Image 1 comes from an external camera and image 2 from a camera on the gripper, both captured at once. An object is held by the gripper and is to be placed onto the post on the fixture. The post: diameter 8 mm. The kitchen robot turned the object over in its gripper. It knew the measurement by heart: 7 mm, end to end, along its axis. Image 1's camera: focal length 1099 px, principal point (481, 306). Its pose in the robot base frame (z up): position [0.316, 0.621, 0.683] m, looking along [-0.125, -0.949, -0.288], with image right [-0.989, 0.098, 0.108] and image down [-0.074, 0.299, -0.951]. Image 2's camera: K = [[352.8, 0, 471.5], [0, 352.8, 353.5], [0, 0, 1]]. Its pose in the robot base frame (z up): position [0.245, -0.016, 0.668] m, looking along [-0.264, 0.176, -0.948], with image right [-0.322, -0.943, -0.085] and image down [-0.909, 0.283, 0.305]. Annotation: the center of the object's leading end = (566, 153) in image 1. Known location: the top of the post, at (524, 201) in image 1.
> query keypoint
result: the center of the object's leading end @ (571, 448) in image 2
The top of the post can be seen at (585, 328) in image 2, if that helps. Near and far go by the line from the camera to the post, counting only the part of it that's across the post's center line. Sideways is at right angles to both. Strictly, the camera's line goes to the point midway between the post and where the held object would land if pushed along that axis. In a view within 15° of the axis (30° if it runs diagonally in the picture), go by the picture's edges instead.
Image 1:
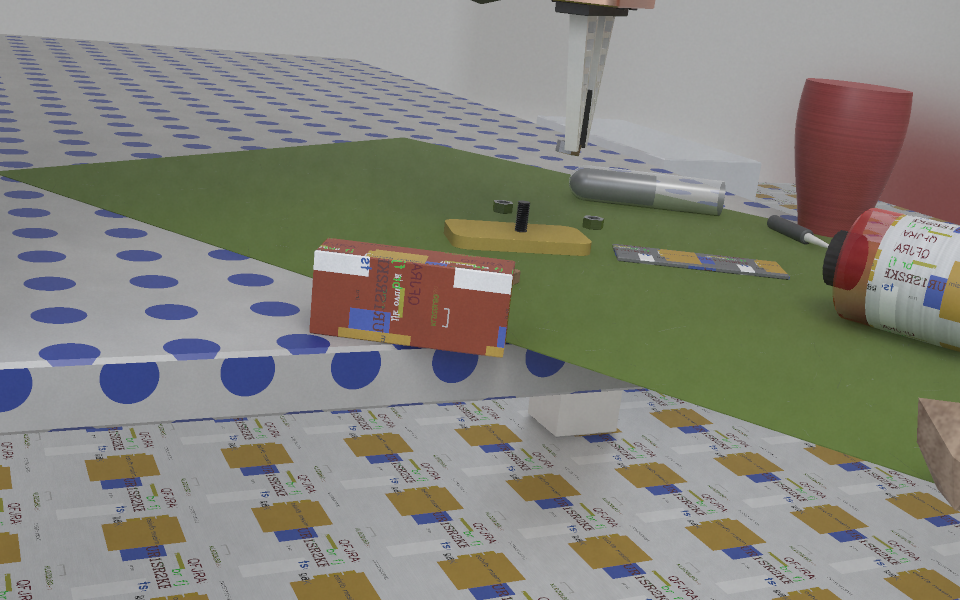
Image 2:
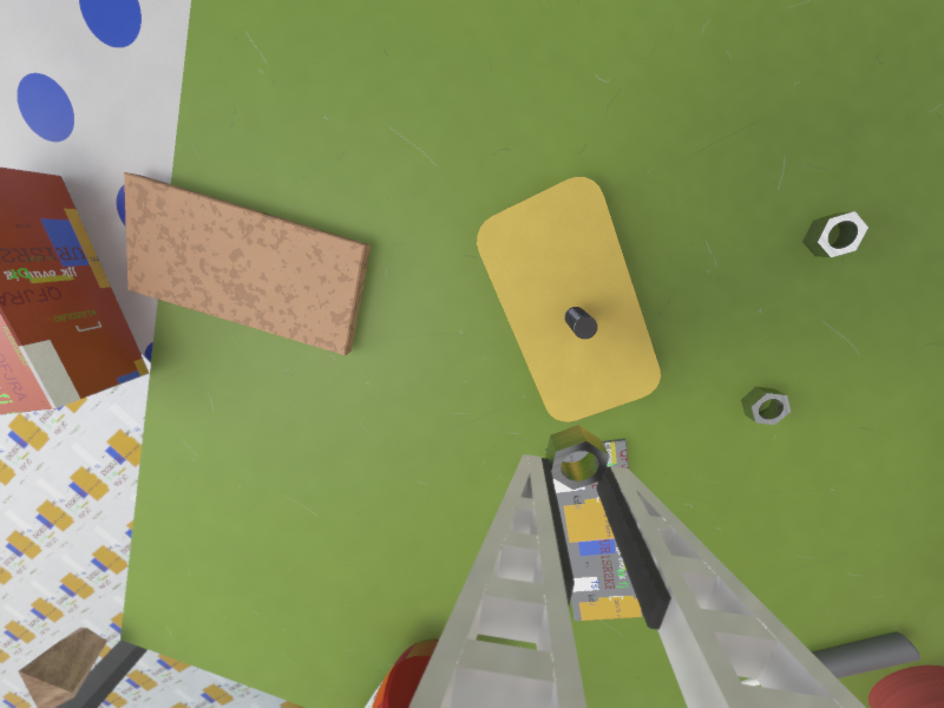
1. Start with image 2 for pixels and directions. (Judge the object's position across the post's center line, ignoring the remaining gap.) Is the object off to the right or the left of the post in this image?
The left

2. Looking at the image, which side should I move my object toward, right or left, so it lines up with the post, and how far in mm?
Right, 19.3 mm

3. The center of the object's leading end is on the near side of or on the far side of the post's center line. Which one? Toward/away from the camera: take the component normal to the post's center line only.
Far side

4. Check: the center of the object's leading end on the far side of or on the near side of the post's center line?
Far side

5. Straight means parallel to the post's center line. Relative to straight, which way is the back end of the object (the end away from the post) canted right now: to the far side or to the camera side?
Far side

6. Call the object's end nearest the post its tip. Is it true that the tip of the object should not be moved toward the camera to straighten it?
Yes
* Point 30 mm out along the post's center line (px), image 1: (530, 153)
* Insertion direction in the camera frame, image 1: [-0.11, 0.95, 0.29]
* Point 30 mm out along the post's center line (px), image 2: (612, 357)
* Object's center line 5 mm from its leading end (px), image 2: (577, 461)
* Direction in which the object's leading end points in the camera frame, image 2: [-0.01, -0.39, 0.92]
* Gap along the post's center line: 34.2 mm
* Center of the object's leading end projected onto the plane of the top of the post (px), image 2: (553, 393)
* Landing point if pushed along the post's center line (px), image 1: (559, 210)

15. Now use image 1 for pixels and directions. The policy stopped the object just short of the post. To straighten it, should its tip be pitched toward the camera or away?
Its tip should be pitched away from the camera.

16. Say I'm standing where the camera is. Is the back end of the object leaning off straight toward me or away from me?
Away
